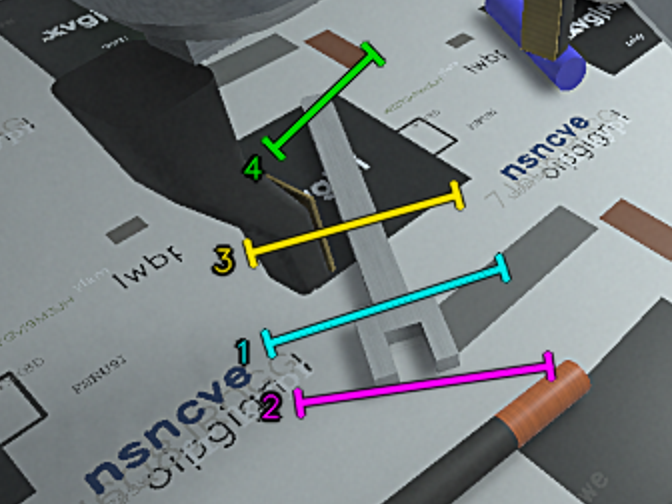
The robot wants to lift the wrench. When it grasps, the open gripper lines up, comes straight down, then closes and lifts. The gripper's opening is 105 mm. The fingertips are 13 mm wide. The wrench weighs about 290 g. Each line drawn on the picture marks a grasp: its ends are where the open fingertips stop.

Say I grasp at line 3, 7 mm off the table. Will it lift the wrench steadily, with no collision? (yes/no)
yes
